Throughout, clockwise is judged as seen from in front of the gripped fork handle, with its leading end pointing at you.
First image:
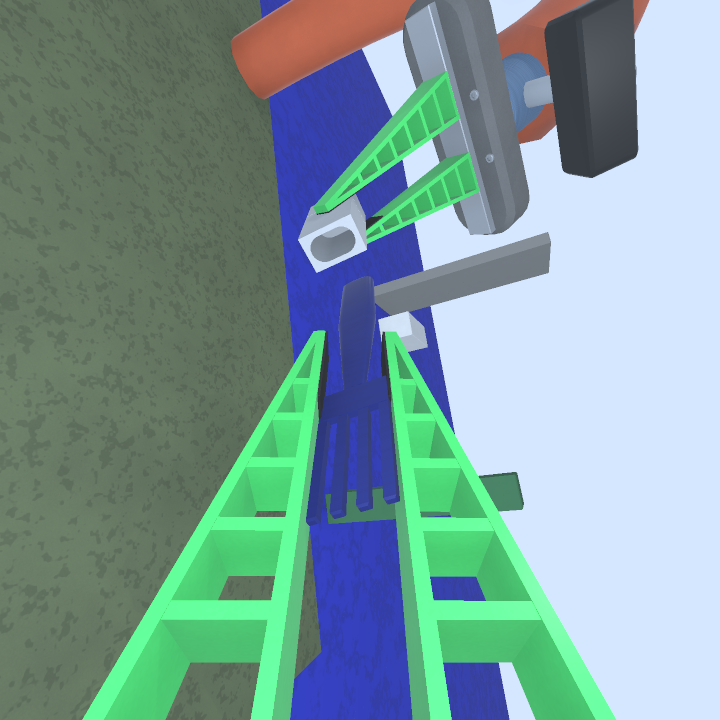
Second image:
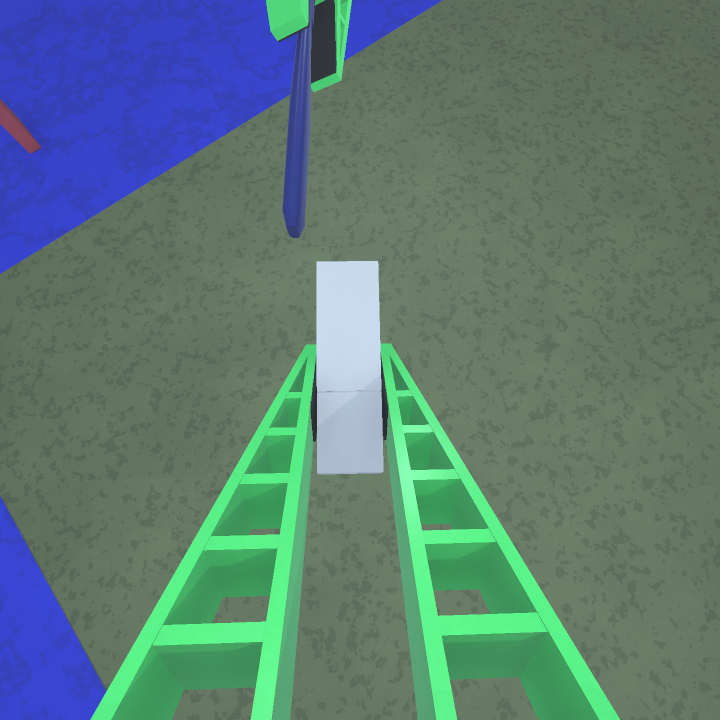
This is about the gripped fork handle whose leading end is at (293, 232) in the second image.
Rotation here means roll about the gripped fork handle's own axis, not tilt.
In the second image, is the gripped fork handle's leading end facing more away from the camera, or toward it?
Toward
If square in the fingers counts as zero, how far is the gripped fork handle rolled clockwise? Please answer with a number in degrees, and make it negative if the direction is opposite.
24
